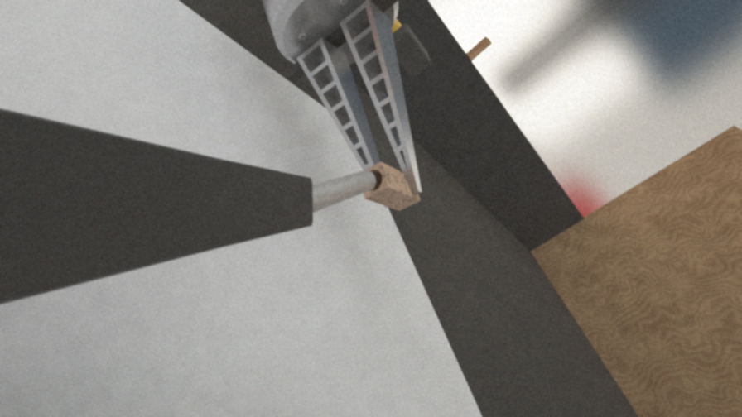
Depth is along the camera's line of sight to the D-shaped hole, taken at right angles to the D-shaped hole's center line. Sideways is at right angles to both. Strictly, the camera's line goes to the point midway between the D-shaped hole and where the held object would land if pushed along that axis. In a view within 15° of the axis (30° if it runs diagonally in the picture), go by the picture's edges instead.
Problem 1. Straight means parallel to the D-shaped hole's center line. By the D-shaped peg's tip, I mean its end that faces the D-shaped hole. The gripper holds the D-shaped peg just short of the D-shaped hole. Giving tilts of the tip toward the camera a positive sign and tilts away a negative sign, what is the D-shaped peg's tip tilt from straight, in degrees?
-15.6°
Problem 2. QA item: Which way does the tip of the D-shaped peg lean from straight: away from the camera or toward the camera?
The tip leans 15.6° away from the camera.
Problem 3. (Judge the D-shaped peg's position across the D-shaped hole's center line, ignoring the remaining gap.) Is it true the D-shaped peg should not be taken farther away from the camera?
No
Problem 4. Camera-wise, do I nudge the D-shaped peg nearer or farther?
farther
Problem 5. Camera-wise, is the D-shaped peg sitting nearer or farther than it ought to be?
nearer
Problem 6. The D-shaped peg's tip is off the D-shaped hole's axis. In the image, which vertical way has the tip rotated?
Up
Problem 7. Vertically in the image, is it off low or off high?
Low
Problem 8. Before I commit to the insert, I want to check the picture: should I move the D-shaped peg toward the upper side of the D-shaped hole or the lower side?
Move it toward the upper side in the picture.
